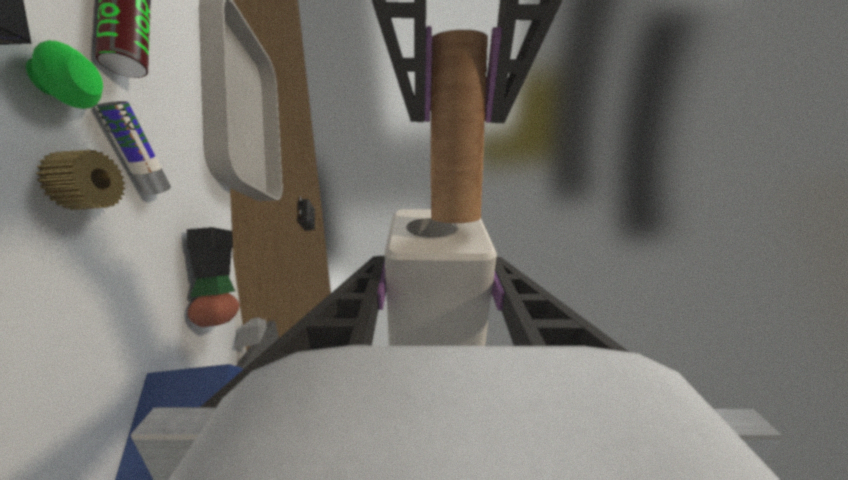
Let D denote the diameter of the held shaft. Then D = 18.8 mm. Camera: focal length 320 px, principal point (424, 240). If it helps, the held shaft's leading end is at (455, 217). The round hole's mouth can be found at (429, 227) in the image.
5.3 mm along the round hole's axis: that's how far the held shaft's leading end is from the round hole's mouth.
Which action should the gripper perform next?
Swing the held shaft's rear end 2° right and 8° toward the camera, pivoting on its tip. Move the held shaft 9.8 mm left and 2.0 mm away from the camera. Then slide it straight in.
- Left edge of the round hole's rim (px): (406, 226)
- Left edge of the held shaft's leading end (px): (431, 217)
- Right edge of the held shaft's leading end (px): (480, 217)
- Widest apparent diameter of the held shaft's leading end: 50 px
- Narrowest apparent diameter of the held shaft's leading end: 11 px
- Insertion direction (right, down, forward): [-0.01, 0.90, 0.43]
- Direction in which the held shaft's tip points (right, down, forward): [0.01, 0.95, 0.30]
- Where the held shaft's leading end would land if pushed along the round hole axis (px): (454, 230)
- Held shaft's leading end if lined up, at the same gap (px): (430, 214)
